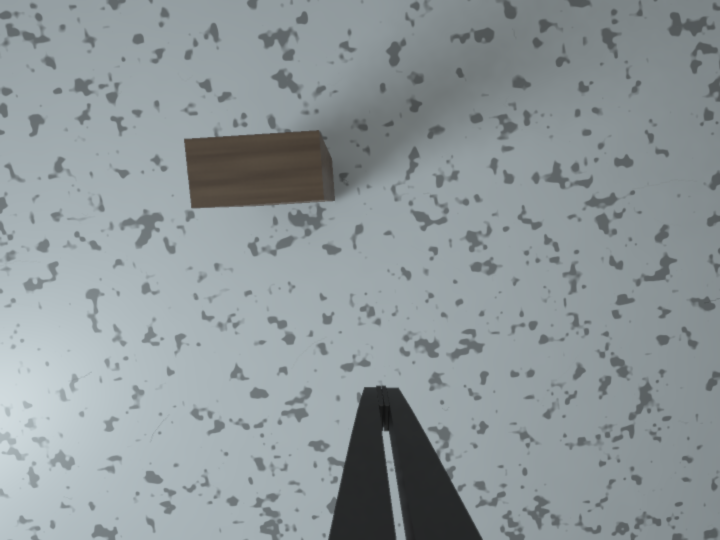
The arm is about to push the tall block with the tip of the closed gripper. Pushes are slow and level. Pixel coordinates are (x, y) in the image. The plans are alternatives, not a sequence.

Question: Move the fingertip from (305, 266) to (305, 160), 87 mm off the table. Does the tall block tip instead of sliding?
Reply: Yes

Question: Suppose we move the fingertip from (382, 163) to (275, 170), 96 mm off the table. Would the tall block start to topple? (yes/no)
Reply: yes
